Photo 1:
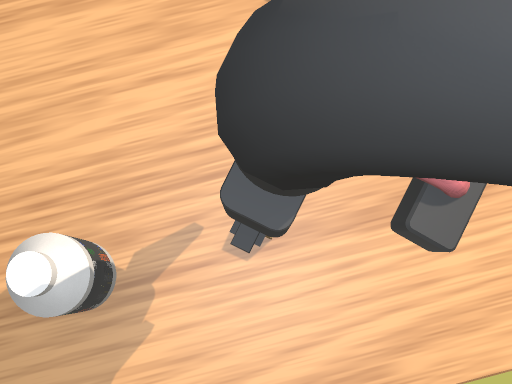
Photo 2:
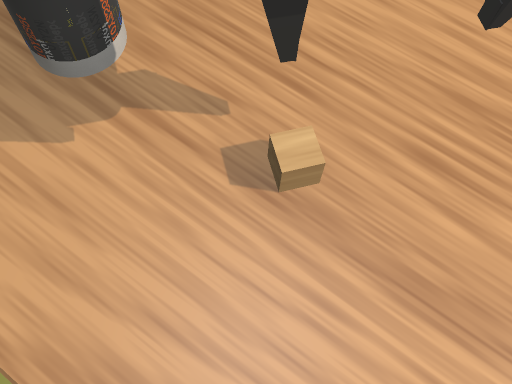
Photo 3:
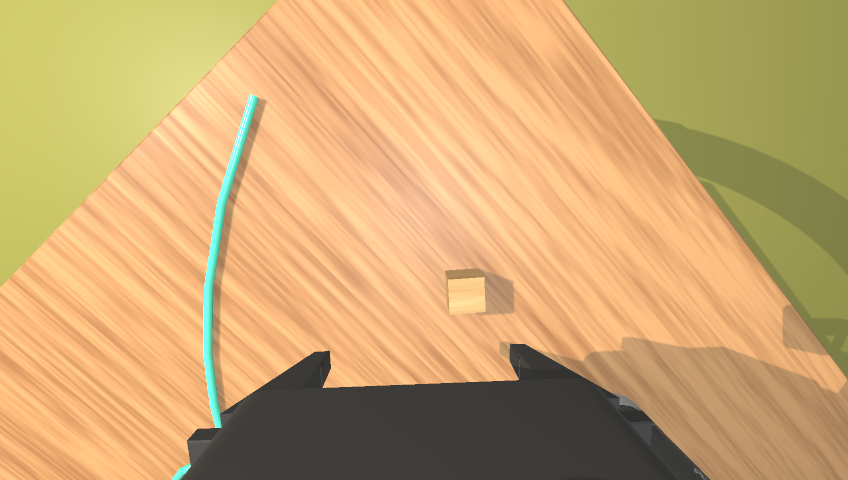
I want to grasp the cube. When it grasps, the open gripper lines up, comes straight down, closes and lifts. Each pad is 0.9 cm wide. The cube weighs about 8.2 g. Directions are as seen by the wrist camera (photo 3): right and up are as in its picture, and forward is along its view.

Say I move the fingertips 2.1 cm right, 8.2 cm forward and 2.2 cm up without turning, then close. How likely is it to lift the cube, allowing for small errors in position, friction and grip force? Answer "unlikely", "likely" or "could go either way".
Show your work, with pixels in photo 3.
Open fingertips: (392, 285) and (510, 281)
Their height above the table: 1.3 cm
Way in: clear.
The fingers overlap it by 1.0 cm from their tips.
Width at the pads: 2.3 cm
Once gripped, the pads press on it head-on.
Weight: about 8.2 g
Center of mass: (464, 290), 0.5 cm horizontally from the middle of where it's gripped
The pads can hold that.
Answer: likely
